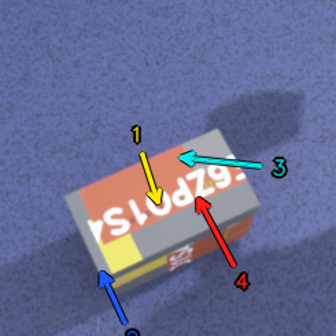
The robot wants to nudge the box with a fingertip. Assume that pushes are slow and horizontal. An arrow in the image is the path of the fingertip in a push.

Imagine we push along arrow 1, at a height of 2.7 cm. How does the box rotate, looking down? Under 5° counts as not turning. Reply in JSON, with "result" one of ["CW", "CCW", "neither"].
{"result": "neither"}
